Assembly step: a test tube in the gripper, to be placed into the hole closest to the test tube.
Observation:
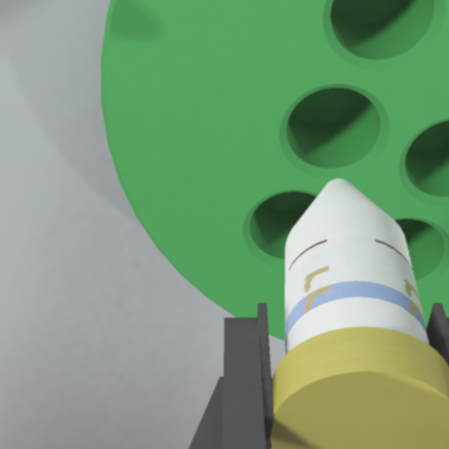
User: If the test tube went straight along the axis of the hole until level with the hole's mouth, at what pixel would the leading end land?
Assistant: (320, 101)
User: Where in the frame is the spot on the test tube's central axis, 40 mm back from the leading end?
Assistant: (361, 398)
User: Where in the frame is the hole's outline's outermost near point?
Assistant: (325, 92)
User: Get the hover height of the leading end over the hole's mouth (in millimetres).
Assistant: 29.3 mm
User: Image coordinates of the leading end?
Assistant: (338, 189)
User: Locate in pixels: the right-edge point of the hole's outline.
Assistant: (381, 123)
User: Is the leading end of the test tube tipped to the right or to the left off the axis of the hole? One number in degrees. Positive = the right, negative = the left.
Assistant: 3
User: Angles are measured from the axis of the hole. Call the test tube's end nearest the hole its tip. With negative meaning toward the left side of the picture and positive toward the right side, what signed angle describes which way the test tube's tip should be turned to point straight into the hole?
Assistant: -3°
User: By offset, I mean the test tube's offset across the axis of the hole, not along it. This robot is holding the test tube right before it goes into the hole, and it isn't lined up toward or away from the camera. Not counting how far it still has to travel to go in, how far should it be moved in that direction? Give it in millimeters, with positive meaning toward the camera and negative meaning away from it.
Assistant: -7.5 mm
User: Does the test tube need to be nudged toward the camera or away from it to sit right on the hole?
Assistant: Away from it
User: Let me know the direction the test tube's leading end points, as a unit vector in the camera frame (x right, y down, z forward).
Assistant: [0.07, -0.53, 0.85]
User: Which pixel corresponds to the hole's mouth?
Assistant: (334, 133)
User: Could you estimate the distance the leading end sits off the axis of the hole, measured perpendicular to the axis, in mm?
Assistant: 7.7 mm
